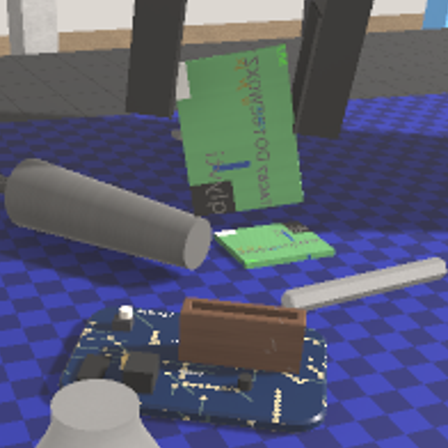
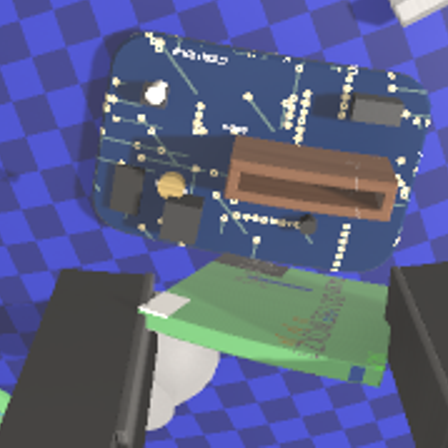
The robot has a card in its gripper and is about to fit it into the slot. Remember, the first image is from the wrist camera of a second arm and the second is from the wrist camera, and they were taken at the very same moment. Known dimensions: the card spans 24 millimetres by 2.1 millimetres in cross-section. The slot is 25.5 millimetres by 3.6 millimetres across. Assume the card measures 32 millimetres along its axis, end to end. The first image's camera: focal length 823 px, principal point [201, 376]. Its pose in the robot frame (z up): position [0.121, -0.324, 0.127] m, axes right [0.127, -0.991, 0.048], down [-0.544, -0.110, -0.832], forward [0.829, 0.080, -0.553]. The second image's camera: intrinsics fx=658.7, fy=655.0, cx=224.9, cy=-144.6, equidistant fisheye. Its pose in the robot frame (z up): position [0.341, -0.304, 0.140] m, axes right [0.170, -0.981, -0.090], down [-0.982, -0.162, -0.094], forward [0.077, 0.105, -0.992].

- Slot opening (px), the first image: [244, 310]
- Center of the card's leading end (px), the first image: [248, 209]
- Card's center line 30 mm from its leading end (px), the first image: [229, 64]
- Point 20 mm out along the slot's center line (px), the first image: [250, 231]
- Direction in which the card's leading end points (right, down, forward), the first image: [0.15, 0.95, 0.28]
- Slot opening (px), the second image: [311, 193]
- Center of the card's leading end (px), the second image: [307, 277]
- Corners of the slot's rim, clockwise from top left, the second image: [240, 172], [384, 193], [380, 211], [236, 190]
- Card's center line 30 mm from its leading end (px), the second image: [259, 345]
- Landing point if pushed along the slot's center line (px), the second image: [303, 203]
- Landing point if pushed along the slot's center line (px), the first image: [239, 313]

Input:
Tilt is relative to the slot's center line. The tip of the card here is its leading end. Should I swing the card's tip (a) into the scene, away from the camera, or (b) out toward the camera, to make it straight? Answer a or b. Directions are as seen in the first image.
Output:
a

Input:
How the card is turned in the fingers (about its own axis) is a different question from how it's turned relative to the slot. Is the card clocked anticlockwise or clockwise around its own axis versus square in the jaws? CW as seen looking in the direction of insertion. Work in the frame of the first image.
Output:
Clockwise

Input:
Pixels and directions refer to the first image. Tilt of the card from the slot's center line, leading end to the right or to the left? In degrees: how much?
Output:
Right, 13°

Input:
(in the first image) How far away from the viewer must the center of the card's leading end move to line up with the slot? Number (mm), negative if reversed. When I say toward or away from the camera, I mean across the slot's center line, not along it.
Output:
2.0

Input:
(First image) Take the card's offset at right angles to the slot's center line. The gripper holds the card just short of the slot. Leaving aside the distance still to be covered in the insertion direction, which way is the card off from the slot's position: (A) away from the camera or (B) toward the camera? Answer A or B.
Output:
B

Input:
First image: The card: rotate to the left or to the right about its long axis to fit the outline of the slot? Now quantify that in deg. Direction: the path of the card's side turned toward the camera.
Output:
Left, 1°
